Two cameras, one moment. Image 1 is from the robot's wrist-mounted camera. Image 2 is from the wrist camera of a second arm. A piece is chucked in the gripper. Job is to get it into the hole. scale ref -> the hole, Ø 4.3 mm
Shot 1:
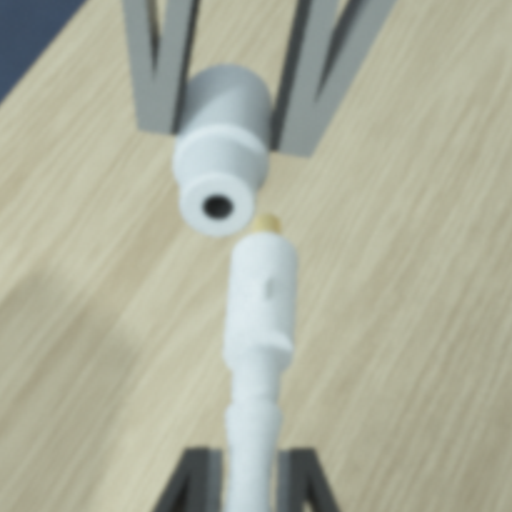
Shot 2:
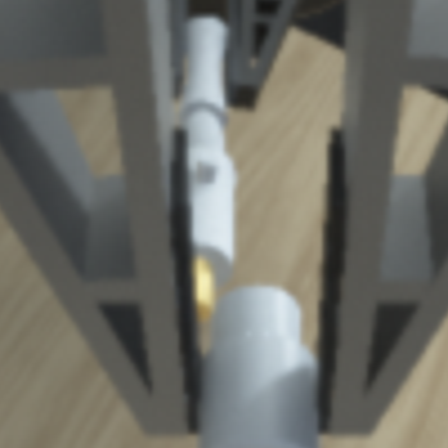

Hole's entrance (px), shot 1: [217, 207]
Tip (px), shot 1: [267, 224]
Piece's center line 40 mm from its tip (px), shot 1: [252, 445]
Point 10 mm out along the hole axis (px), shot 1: [213, 256]
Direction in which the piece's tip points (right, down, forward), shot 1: [0.11, -0.78, 0.61]
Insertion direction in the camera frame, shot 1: [0.09, -0.78, 0.61]
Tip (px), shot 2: [196, 311]
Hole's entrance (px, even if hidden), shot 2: [255, 313]
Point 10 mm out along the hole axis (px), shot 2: [254, 252]
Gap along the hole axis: 1.1 mm
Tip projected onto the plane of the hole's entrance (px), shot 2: [196, 318]
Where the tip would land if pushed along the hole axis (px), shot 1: [267, 219]
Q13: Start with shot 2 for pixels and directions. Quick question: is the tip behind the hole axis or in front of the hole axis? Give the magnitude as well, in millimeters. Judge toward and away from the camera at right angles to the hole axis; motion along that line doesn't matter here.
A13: Behind, 0.8 mm
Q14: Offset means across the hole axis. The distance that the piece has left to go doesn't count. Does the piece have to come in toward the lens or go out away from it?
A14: in
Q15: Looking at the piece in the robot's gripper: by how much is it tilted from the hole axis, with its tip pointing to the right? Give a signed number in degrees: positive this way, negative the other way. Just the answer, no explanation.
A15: -1
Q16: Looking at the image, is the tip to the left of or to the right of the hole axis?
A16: Left
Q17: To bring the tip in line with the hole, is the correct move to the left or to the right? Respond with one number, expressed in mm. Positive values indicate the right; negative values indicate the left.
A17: +6.8
